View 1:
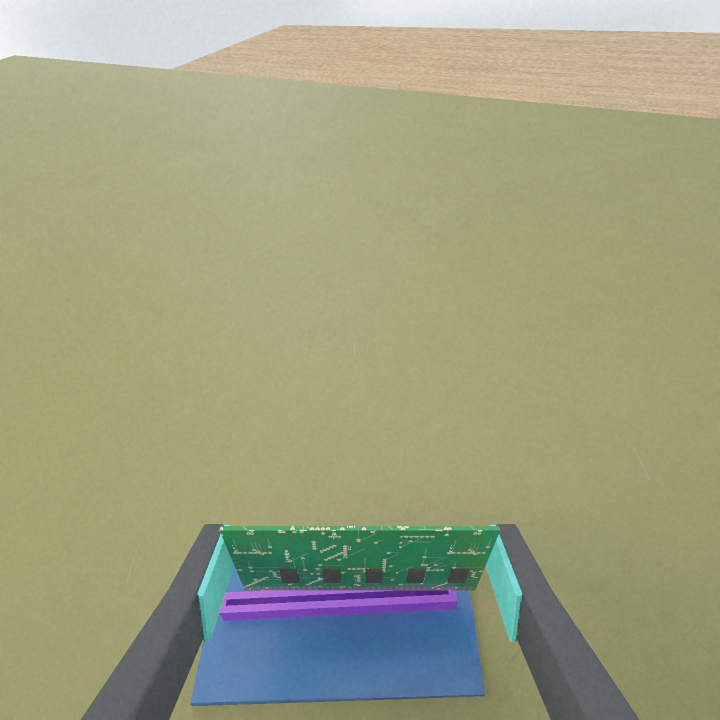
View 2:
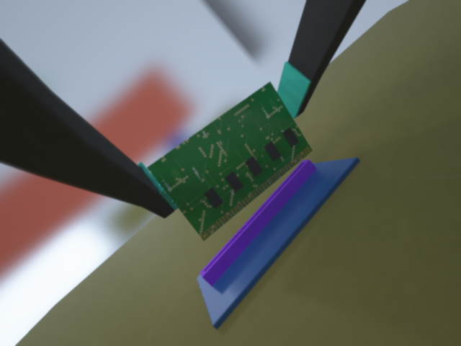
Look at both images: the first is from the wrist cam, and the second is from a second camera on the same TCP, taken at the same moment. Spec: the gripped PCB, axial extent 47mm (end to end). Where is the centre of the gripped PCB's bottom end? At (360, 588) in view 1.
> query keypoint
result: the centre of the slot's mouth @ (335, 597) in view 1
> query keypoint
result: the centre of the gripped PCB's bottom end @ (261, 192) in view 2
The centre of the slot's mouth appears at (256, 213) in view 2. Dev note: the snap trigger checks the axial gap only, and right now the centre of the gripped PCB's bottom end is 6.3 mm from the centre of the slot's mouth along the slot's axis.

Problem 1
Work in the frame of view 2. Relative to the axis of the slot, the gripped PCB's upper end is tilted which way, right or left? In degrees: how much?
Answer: 8° right
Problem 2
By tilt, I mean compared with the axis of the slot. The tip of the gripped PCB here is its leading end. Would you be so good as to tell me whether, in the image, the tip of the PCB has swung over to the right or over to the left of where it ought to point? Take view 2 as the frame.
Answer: It has swung 8° over to the left.
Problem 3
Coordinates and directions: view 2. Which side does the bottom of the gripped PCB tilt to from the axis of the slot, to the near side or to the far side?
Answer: far side
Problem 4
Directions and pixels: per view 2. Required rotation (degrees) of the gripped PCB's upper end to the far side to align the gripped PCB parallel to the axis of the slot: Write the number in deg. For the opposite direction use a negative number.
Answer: 3
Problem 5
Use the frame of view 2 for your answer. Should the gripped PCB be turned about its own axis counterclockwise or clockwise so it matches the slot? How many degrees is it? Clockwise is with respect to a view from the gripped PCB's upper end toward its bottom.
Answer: 0°
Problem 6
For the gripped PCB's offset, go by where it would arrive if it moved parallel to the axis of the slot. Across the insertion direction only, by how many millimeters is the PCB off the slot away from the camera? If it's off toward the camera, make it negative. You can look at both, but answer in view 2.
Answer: +2 mm
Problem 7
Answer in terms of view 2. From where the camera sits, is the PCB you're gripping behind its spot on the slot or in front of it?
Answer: Behind
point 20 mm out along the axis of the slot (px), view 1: (325, 571)
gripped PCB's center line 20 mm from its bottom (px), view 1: (360, 565)
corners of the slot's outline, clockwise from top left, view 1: (229, 599), (444, 588), (445, 594), (228, 605)
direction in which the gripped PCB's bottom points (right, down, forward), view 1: [0.00, 0.68, 0.73]
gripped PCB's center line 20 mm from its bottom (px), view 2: (241, 163)
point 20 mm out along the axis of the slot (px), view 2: (232, 187)
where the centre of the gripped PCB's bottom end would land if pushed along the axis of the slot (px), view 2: (268, 200)
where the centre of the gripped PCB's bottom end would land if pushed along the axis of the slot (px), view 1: (362, 596)
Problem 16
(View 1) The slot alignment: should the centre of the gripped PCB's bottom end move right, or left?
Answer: left
